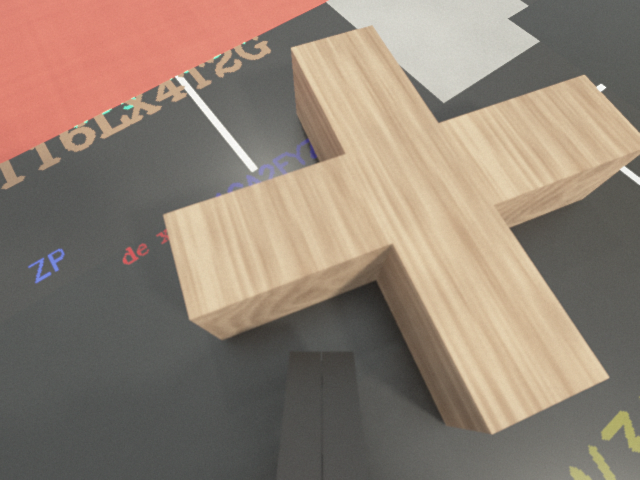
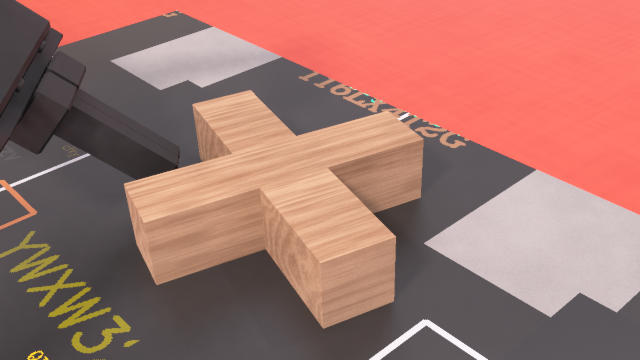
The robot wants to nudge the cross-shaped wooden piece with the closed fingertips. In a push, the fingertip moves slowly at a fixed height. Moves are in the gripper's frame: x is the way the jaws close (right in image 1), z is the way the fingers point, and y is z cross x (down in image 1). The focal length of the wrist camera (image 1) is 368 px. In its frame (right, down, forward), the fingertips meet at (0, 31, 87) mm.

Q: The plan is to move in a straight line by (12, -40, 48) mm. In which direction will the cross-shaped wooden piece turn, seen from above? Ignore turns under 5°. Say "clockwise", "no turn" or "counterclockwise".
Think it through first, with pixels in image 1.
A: The push goes from (321, 370) to (359, 154).
In image 1, it goes mostly up.
The center of mass is at (405, 205).
The push's line passes left of the center of mass.
Pushing up, left of the center of mass, turns it clockwise.
Answer: clockwise
